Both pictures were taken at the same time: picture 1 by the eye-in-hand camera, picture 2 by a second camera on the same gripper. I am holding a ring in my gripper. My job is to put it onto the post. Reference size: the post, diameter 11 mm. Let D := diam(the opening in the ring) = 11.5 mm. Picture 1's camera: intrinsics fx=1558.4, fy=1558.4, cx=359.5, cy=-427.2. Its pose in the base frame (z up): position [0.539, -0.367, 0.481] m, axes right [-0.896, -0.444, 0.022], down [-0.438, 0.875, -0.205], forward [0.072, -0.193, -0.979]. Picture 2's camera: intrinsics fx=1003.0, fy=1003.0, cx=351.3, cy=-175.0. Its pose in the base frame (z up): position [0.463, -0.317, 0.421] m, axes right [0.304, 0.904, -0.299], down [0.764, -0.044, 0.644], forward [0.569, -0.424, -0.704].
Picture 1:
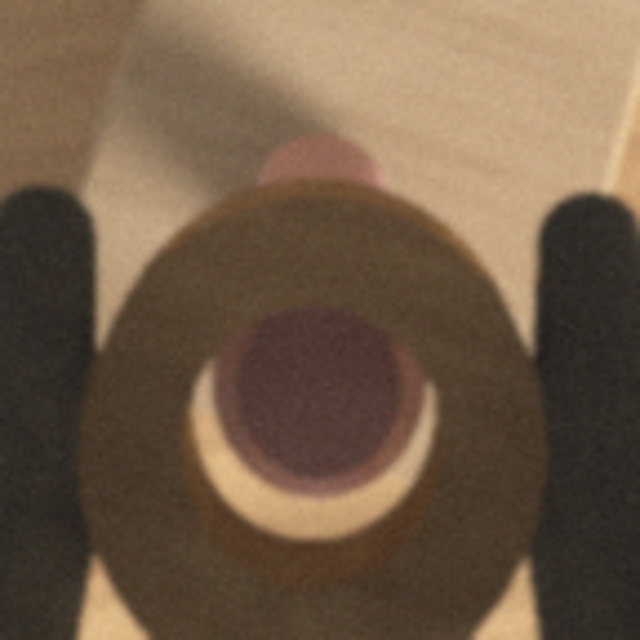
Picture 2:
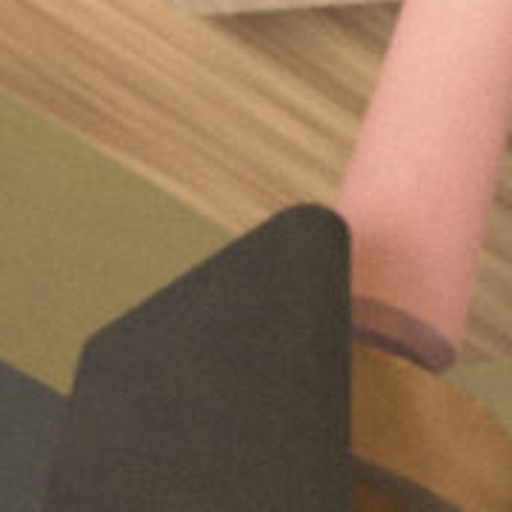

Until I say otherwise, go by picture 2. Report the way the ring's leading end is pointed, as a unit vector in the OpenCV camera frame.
[0.30, -0.64, 0.70]
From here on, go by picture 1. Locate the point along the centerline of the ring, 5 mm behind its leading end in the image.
(313, 441)
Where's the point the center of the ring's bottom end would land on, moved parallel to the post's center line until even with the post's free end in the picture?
(314, 386)
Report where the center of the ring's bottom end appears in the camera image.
(314, 406)
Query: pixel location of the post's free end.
(319, 388)
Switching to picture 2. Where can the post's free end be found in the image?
(371, 354)
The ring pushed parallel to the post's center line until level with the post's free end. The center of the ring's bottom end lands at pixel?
(373, 356)
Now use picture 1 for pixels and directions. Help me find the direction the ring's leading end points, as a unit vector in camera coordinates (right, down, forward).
[-0.02, 0.21, 0.98]
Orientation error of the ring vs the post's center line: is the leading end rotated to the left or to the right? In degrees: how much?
0.1° right
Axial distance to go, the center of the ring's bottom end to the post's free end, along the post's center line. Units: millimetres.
3 mm
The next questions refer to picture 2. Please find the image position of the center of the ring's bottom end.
(359, 404)
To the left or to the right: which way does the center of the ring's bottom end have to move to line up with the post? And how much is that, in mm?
0 mm
